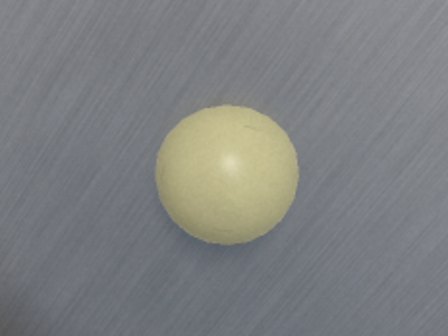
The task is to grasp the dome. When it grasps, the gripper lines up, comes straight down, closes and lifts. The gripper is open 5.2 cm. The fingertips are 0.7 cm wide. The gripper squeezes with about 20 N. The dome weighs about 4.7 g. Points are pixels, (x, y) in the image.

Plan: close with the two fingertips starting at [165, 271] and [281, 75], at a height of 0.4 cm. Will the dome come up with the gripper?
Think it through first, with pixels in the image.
Way in: clear.
The fingers overlap it by 1.2 cm from their tips.
Width at the pads: 2.9 cm
Once gripped, the pads press on it about 15° from head-on.
Weight: about 4.7 g
Center of mass: [227, 184], 0.1 cm horizontally from the middle of where it's gripped
The pads can hold that.
Answer: Yes
